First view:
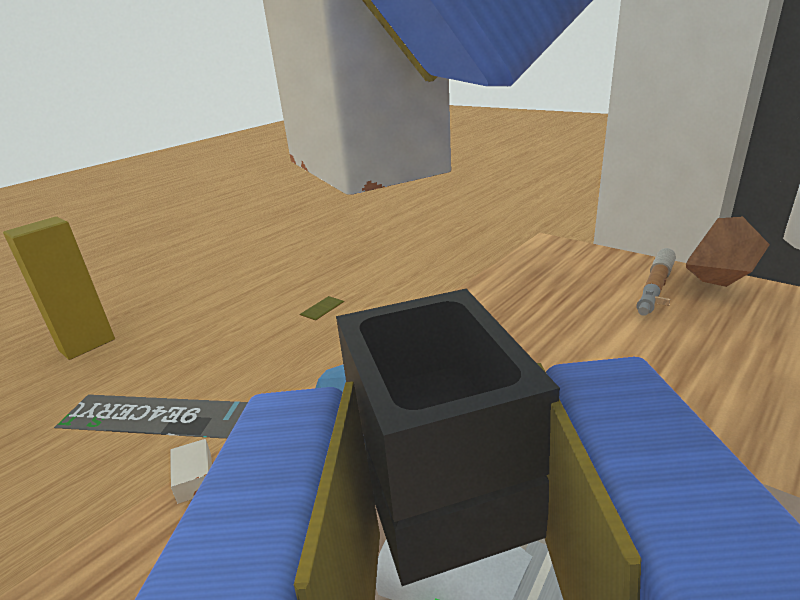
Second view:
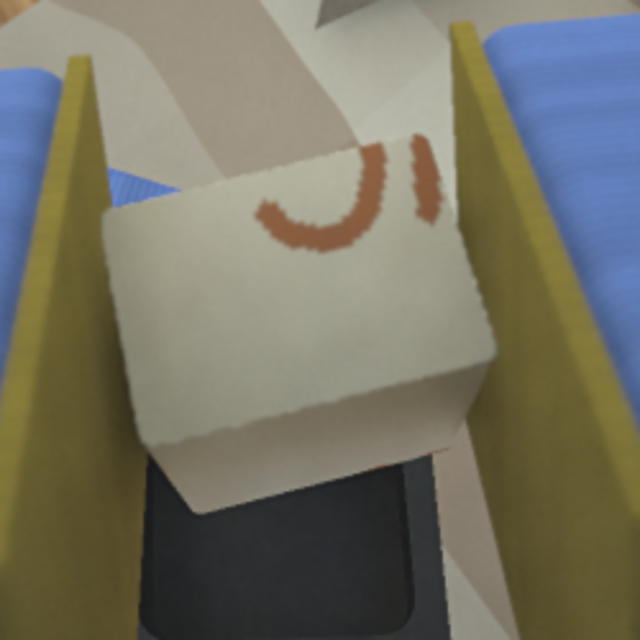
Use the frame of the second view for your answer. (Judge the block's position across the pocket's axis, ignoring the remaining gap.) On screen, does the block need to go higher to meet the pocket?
No
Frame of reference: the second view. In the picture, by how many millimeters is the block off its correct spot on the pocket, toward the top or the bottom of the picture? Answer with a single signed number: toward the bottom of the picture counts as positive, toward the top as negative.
-5.1 mm
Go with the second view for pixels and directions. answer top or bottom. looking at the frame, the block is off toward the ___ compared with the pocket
top
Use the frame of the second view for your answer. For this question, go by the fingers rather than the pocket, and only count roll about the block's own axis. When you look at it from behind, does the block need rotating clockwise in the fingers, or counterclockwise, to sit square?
clockwise
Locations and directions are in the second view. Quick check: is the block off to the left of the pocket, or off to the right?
It's off to the right.
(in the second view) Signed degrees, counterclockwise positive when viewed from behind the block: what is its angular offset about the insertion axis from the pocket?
+11
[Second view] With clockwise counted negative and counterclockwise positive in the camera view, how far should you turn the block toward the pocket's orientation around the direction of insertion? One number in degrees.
-11°
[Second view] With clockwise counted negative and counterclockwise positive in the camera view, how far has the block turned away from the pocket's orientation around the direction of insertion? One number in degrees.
+11°
